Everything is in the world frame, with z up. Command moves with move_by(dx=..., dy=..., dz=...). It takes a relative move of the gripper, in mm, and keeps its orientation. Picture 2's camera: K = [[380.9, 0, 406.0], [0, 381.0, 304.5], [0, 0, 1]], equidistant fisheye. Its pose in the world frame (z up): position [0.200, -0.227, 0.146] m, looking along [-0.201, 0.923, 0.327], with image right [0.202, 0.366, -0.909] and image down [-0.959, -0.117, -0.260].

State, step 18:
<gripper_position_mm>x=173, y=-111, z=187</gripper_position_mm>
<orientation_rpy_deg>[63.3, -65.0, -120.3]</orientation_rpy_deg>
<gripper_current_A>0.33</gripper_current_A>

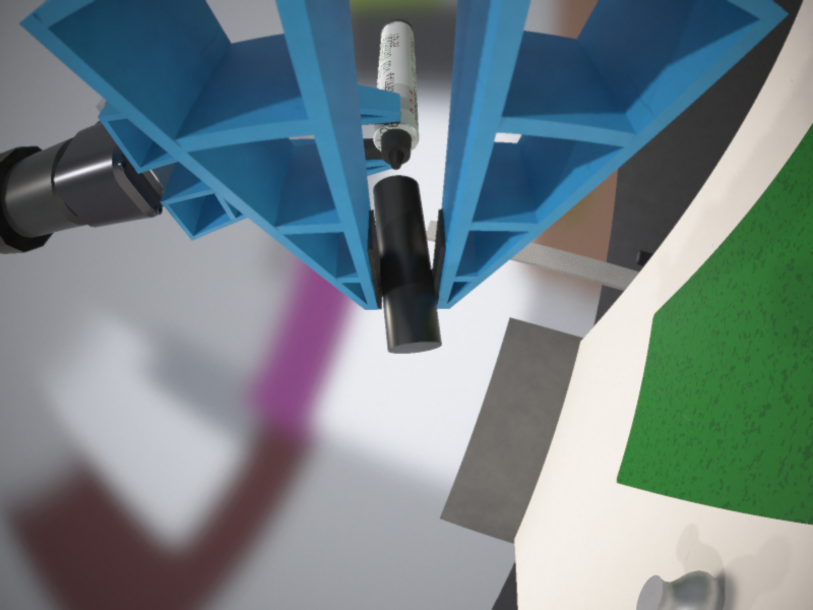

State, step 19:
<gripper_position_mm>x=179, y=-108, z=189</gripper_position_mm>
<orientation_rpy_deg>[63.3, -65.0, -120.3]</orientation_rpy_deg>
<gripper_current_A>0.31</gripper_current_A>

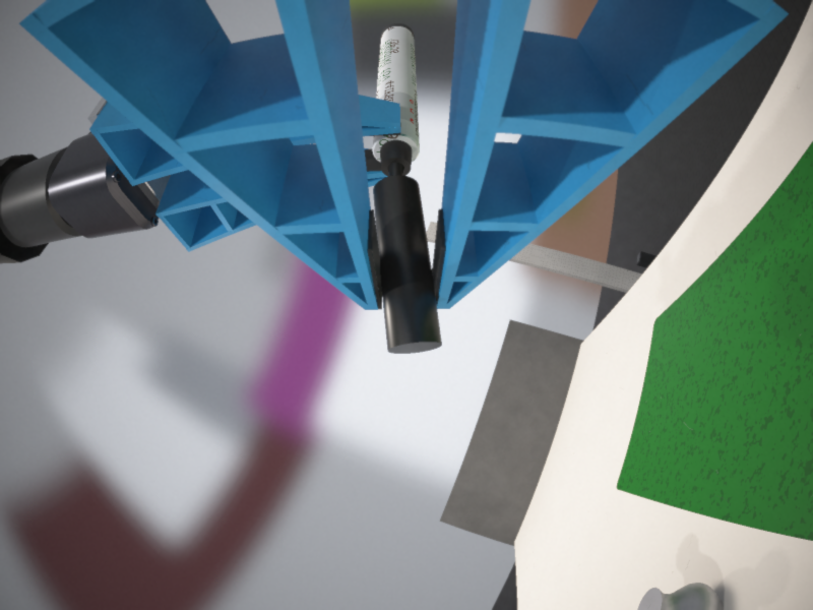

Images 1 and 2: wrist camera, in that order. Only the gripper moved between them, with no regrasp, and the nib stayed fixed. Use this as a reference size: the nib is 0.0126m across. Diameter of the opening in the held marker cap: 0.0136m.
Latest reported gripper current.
0.31 A

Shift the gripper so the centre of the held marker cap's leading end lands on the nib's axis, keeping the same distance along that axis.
move_by(dx=-1, dy=2, dz=1)

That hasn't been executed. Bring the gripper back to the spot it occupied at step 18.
move_by(dx=-6, dy=-3, dz=-2)

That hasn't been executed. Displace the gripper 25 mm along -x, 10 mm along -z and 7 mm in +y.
move_by(dx=-25, dy=7, dz=-10)
